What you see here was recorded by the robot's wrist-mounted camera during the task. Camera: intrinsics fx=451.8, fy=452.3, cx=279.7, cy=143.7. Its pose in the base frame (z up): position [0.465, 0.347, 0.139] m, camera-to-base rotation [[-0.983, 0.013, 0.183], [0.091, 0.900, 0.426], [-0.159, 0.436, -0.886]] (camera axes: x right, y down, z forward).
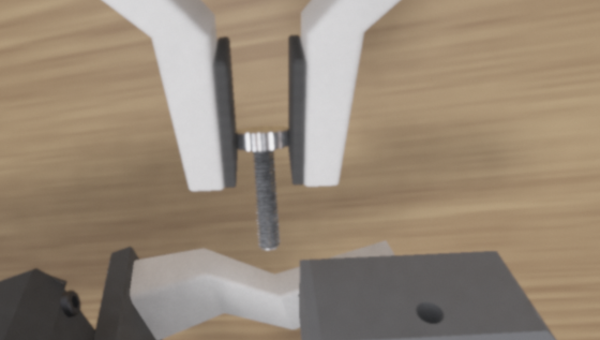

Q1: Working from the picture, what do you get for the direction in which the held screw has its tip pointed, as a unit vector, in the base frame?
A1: [-0.01, 0.96, 0.27]

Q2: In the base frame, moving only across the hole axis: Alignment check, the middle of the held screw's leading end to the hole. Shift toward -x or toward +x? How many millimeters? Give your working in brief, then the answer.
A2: Move to the right ≈ 27.9 mm, along [-1.00, 0.09, 0.03]
Move further from the camera ≈ -5.5 mm, along [-0.03, -0.06, -1.00]
x: 27.9 × -1.0 + -5.5 × -0.03 = -27.7 mm
Final answer: 27.7 mm -x

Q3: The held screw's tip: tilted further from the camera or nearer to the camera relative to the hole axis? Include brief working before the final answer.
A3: If it were straight, the held screw would be seen about 48° from end-on
It's seen about 68° from end-on
Its rear end leans 68 - 48 = 20° further from the camera, so its tip points nearer to the camera
Final answer: nearer

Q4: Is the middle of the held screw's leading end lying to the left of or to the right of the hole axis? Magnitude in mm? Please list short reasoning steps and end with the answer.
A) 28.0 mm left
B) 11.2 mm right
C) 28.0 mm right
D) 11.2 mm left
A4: Tip at x=269, y=246, hole at x=429, y=312
Gap along the axis ≈ 5.2 mm
Pushed straight in, it lands at x=270, y=267
Its miss has a component of 162.4 px to the left
Scale that way ≈ 5.81 px/mm
Offset = 162.4 / 5.81 = 28.0 mm
Final answer: A

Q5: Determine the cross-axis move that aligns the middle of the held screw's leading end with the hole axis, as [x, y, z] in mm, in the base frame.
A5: [-27.6, 2.8, 6.2]

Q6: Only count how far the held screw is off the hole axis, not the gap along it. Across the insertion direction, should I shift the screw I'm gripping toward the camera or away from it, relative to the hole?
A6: I should shift it toward the camera.

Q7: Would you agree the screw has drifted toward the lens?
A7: No

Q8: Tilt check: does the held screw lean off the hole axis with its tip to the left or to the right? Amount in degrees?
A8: 6 degrees right

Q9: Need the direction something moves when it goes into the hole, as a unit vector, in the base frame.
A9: [0.09, 0.99, -0.06]
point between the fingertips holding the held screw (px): x=263, y=168
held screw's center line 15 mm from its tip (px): x=264, y=164
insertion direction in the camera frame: [0.01, 0.87, 0.49]
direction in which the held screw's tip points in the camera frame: [0.06, 0.98, 0.17]
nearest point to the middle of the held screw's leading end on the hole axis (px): x=434, y=290
